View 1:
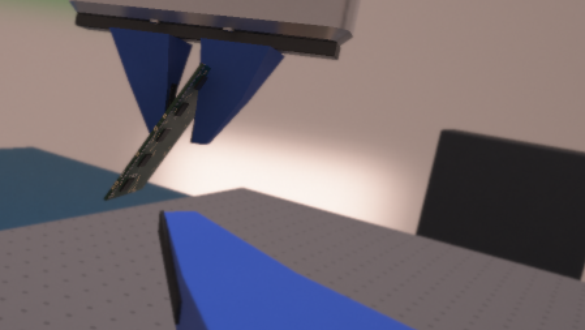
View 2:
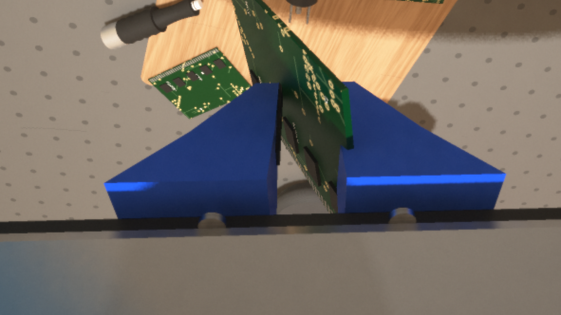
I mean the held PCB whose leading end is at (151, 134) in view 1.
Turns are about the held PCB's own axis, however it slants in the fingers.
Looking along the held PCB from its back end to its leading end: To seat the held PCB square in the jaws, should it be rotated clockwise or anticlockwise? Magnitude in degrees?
26 degrees clockwise

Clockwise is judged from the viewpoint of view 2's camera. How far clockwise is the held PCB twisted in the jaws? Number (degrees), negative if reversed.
-26
